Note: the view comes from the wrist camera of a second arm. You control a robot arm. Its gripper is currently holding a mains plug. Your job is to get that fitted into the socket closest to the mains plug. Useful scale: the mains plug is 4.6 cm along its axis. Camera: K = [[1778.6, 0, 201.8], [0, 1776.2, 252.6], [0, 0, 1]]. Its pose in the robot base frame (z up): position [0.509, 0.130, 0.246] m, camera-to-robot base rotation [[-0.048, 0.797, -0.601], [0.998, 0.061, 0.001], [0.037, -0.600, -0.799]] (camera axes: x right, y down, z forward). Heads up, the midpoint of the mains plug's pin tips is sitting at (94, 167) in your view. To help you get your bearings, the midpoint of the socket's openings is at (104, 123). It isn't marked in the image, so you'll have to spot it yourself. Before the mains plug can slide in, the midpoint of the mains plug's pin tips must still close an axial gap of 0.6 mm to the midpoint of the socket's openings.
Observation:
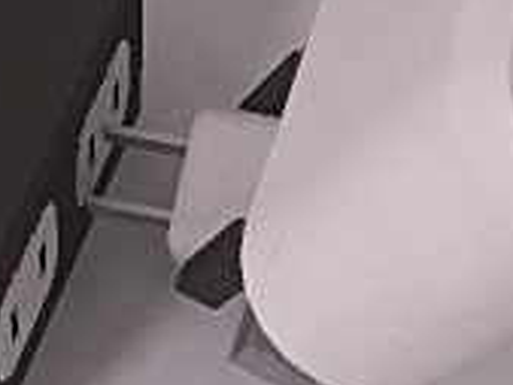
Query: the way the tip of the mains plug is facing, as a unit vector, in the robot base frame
[-0.18, -0.98, -0.02]
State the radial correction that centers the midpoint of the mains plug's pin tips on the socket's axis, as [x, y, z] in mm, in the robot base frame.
[-6.8, 1.7, 3.5]
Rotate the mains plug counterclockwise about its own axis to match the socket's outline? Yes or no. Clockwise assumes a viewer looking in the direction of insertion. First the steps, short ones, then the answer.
Across its tip, its midline runs from (84, 207) to (104, 128)
Matched to the socket, that would run from (82, 200) to (105, 136)
So it's rolled about 23° counterclockwise
=> no
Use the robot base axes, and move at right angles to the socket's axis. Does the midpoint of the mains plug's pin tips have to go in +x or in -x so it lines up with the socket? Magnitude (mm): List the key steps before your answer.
Move down in the image ≈ -7.6 mm, along [0.76, -0.19, -0.63]
Move away from the camera ≈ 1.6 mm, along [-0.61, 0.15, -0.78]
x: -7.6 × 0.76 + 1.6 × -0.61 = -6.8 mm
=> 6.8 mm -x
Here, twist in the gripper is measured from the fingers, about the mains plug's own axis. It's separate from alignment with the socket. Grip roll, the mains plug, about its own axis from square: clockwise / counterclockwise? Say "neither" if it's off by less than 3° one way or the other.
counterclockwise
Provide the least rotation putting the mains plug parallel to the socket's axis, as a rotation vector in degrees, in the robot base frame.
[-1, 0, -4]
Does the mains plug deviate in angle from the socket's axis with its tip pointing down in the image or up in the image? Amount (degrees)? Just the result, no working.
4° down
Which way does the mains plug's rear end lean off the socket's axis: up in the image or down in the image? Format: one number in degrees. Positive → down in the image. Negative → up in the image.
-4
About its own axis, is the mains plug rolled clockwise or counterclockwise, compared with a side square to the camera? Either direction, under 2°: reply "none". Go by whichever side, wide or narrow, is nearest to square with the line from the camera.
clockwise
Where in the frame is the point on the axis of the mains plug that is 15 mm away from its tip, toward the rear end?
(182, 184)
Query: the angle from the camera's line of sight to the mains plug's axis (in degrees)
79
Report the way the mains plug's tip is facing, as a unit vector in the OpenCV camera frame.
[-0.97, -0.19, 0.13]
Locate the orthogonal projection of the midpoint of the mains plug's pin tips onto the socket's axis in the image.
(107, 123)
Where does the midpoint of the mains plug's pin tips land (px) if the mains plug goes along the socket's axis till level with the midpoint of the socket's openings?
(91, 166)
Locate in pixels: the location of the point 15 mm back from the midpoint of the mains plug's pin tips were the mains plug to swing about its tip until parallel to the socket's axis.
(180, 189)
